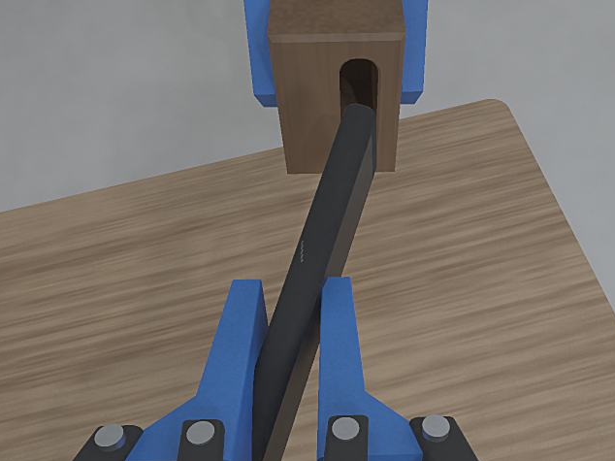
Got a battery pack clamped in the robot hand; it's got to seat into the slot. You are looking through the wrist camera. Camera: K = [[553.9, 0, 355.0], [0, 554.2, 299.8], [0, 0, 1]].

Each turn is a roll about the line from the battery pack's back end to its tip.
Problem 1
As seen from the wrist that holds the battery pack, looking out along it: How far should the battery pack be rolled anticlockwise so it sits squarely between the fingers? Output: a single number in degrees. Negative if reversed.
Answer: -3

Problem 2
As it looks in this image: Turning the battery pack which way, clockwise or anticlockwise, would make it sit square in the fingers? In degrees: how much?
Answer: clockwise, 3 deg

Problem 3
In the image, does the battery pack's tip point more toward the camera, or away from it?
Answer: away

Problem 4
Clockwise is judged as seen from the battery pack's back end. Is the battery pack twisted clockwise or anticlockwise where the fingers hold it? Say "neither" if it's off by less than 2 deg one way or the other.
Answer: anticlockwise

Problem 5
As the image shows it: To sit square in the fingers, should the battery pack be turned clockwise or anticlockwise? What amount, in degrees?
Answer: clockwise, 3 deg
